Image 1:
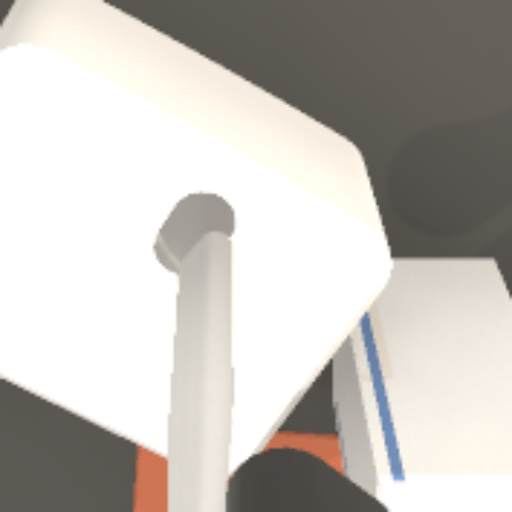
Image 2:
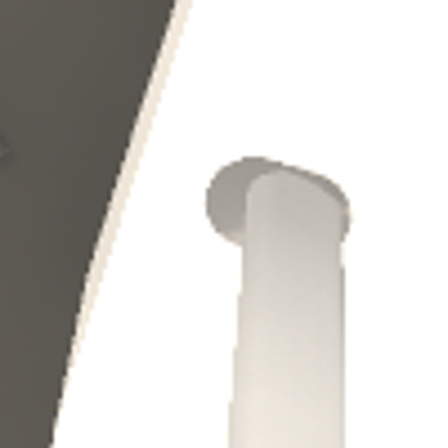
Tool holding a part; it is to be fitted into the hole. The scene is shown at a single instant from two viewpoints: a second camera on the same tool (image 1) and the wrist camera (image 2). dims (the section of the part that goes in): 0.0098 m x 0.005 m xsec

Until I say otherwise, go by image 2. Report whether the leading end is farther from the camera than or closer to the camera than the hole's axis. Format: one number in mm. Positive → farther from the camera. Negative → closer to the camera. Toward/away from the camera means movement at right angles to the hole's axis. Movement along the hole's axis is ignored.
-2

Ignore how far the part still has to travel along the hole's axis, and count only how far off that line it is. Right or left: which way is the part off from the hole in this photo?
It's off to the right.

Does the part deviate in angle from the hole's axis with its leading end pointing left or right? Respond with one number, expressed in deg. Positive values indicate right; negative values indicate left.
0.5

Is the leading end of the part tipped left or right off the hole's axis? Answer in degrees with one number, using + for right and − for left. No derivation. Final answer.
0.5

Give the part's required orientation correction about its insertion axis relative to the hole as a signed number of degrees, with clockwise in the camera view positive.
-7.6°

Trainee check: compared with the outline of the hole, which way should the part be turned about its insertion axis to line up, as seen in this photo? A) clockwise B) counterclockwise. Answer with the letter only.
B

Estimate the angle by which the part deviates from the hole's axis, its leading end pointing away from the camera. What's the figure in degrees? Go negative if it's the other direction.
-1.2

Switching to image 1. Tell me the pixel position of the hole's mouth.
(194, 234)

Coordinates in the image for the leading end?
(206, 247)

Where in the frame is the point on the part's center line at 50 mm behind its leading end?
(200, 410)

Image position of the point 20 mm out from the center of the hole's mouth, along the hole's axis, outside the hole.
(194, 291)

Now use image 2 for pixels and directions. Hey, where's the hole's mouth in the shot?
(278, 210)

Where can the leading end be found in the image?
(295, 190)

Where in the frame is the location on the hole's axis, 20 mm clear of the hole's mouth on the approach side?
(275, 294)

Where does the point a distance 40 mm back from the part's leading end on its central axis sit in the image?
(289, 381)

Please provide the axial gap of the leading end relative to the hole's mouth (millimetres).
0 mm

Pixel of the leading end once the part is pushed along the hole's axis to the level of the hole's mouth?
(295, 190)

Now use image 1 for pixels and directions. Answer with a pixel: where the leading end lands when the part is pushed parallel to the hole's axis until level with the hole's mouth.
(206, 247)
